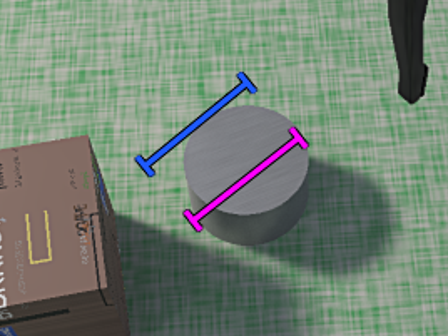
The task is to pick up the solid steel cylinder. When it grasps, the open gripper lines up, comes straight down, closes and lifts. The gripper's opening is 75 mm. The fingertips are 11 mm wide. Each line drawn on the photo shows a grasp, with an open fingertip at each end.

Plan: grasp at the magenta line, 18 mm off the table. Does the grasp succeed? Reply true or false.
true
